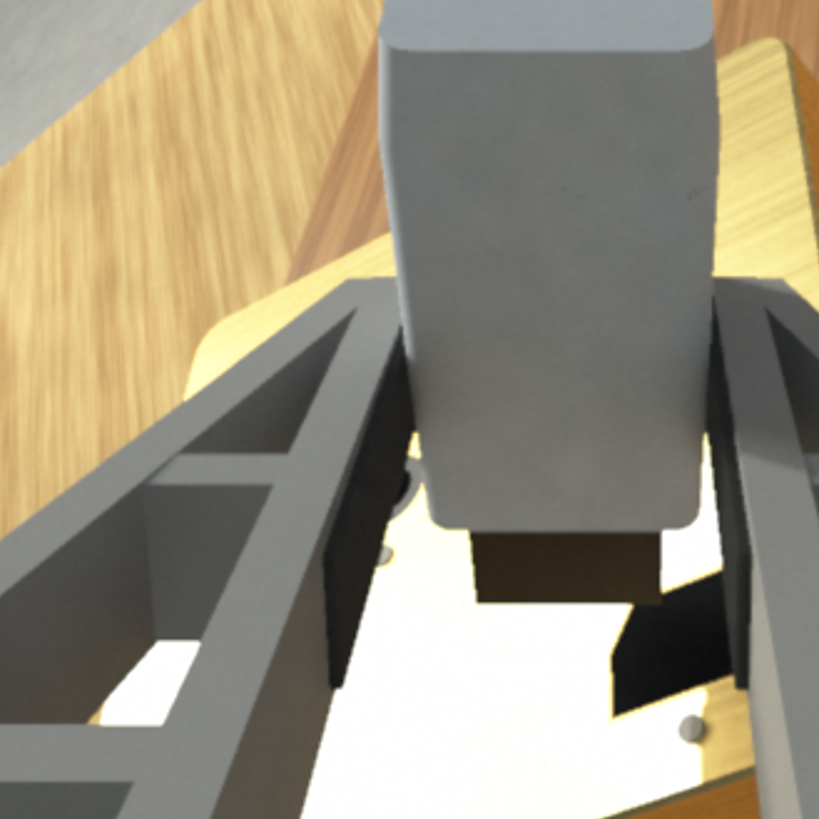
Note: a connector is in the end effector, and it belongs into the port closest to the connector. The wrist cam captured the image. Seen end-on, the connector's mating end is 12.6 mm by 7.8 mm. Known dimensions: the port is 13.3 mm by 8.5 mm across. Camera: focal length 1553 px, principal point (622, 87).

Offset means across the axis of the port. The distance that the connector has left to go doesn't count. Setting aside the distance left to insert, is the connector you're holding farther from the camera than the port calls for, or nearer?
Farther

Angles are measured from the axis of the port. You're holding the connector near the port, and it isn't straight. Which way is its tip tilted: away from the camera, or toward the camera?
away

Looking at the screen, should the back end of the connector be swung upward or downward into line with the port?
downward
